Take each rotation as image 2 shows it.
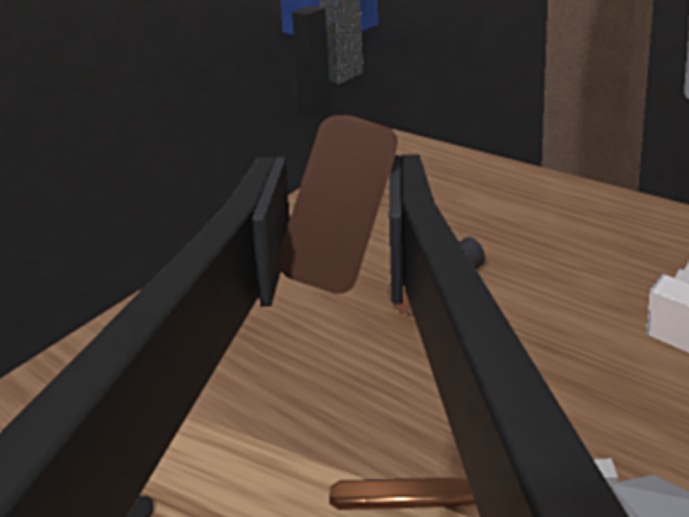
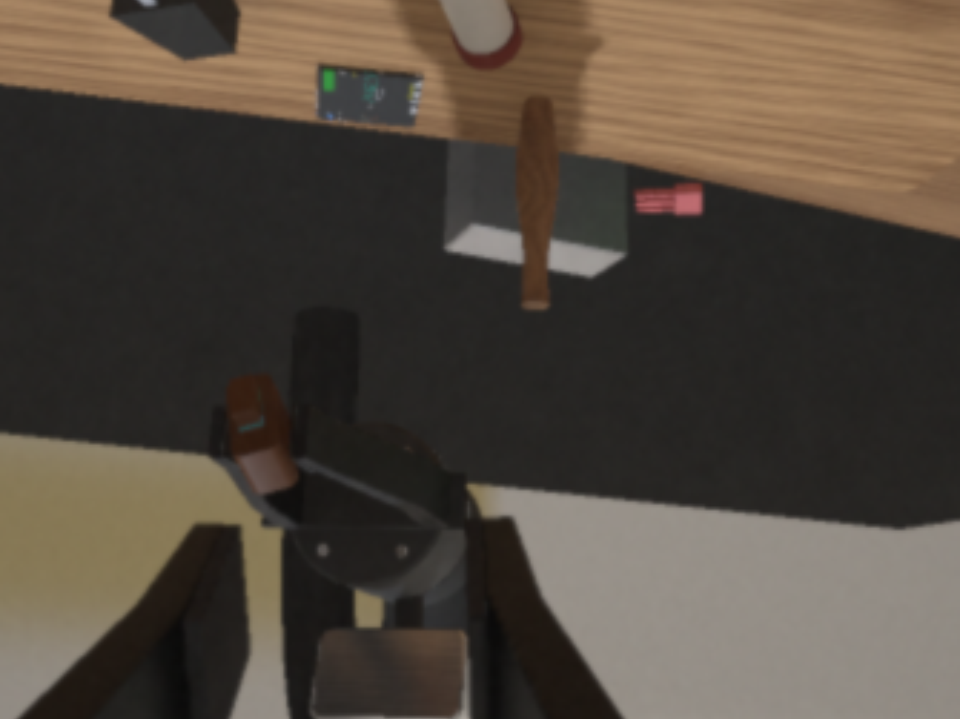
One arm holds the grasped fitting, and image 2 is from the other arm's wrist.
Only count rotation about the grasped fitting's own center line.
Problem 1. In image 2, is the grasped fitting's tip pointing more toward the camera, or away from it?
Toward

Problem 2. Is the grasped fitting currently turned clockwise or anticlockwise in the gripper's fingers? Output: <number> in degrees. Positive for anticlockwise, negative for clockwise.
19
